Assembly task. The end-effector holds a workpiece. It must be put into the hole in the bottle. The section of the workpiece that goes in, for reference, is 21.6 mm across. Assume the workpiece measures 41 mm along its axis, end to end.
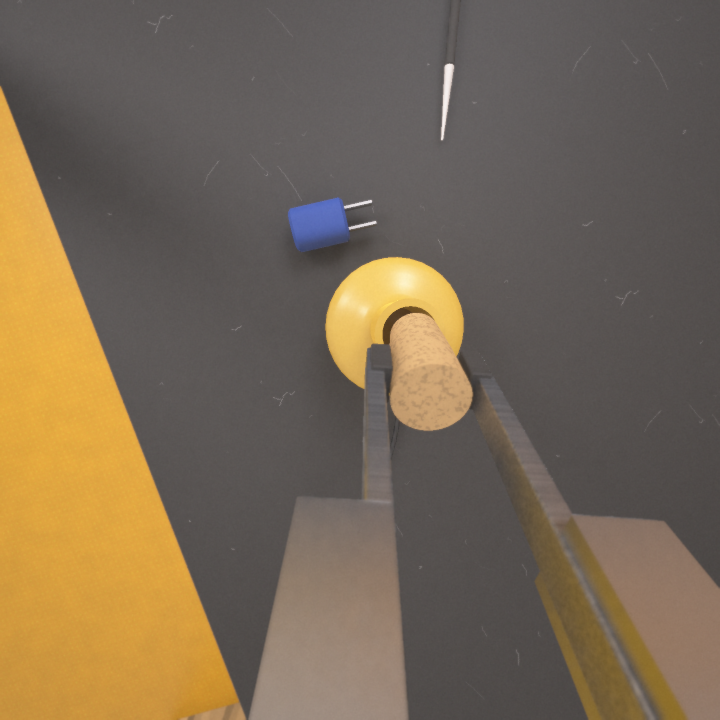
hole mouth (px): (410, 334)
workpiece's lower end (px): (414, 335)
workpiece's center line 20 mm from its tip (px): (421, 362)
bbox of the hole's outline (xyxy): [382, 306, 438, 361]
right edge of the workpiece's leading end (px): (439, 336)
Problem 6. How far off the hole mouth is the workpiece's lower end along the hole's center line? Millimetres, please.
Unclear when looking along the axis: roughly 0 to 9 mm. A side view would settle it.
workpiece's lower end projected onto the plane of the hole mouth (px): (412, 335)
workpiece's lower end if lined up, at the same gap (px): (412, 335)
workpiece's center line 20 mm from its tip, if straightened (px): (424, 340)
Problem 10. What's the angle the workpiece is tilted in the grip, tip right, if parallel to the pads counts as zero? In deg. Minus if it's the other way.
0.0
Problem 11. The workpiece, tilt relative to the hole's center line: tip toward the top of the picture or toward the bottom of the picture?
up
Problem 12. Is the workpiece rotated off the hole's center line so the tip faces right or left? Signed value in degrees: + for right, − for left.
2.0
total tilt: 22.2°
